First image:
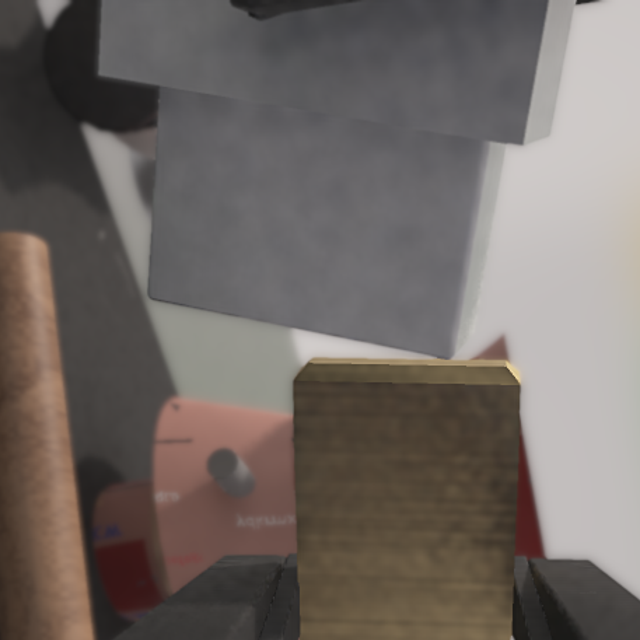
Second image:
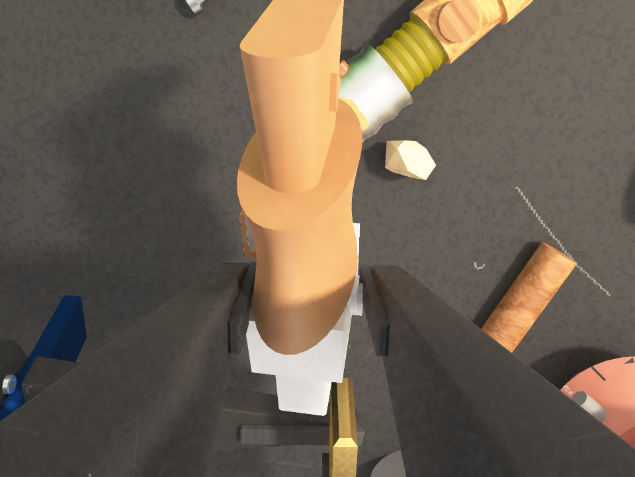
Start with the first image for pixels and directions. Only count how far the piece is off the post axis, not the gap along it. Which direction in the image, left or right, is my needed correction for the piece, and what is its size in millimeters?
Right, 8.4 mm
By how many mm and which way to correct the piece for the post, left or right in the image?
8.4 mm right
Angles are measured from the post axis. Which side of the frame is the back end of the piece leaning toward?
Right
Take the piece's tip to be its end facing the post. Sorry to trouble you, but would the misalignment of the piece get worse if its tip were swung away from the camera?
Yes
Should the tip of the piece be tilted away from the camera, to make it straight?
No
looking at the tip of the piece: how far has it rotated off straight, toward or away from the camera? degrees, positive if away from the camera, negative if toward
+2°
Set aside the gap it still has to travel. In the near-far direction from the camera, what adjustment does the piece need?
Move it farther from the camera.
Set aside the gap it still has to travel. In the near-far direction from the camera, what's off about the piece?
It's too near the camera.
